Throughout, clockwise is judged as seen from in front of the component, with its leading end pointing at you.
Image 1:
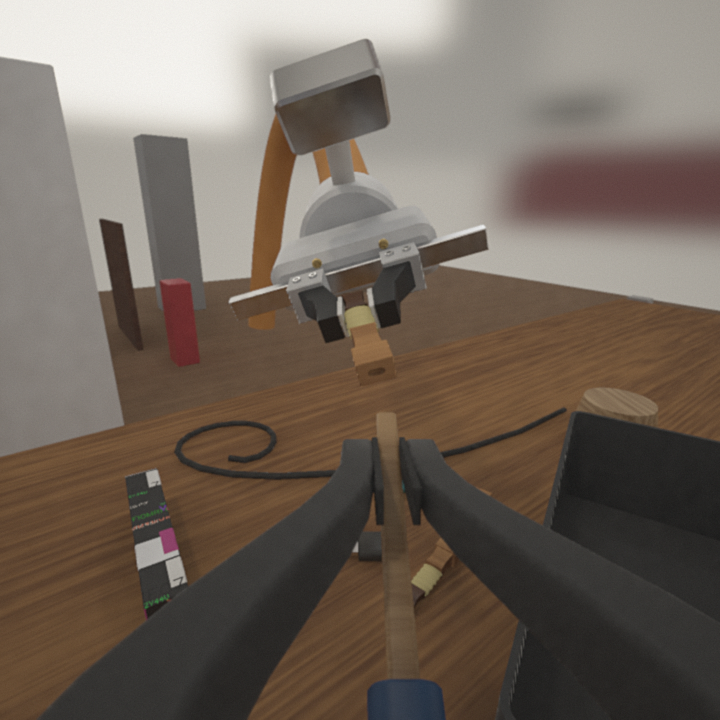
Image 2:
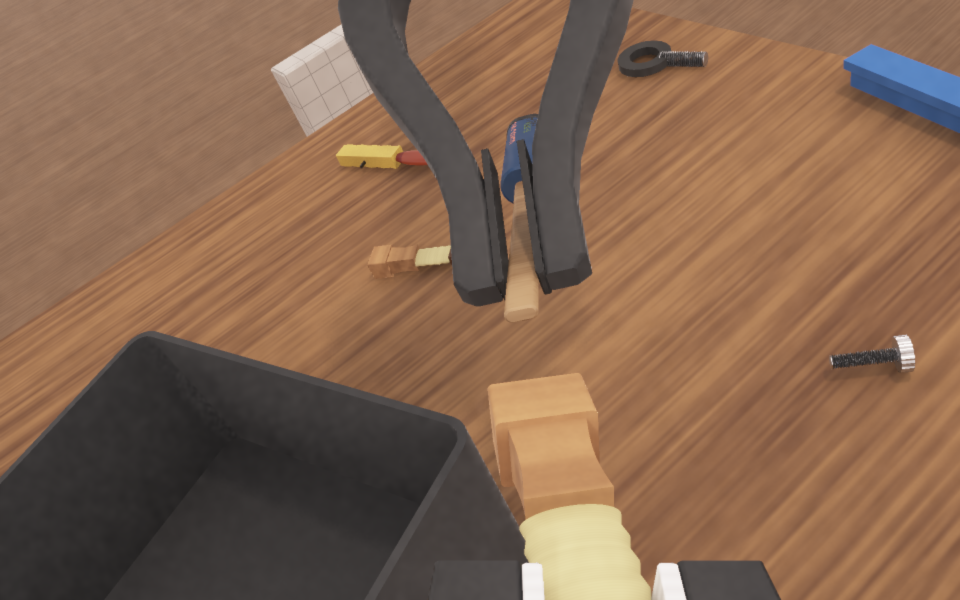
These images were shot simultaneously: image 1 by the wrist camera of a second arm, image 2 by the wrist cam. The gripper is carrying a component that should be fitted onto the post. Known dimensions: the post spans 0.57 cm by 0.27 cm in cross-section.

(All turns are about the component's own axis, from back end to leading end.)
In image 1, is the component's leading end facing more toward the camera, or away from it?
toward
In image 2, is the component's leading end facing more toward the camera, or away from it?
away
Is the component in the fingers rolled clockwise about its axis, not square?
yes
